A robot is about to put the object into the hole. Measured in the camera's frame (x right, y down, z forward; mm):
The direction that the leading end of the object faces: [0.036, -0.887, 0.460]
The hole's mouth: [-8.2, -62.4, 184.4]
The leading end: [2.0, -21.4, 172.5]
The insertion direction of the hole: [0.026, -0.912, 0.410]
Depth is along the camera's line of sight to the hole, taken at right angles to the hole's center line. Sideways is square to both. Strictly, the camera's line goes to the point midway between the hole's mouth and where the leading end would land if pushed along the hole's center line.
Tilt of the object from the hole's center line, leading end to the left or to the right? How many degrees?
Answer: 1° right

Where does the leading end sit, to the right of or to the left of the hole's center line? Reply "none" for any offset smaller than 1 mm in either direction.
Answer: right

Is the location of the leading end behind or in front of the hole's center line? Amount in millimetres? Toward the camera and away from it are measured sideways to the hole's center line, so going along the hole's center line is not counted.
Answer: 5.6 mm behind

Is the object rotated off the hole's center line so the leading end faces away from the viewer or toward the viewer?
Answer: away
